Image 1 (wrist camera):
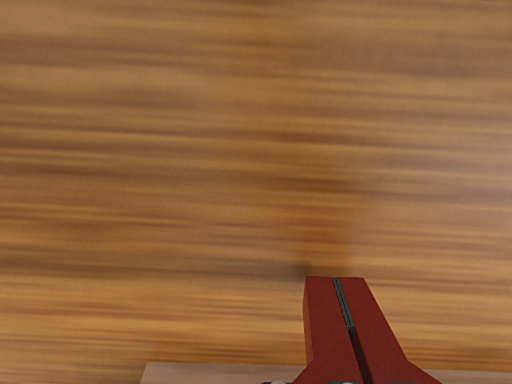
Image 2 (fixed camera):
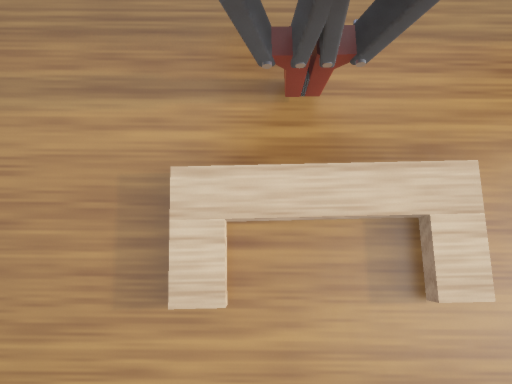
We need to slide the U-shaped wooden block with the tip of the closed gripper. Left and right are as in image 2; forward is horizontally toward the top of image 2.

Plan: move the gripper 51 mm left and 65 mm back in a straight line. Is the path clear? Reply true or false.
false
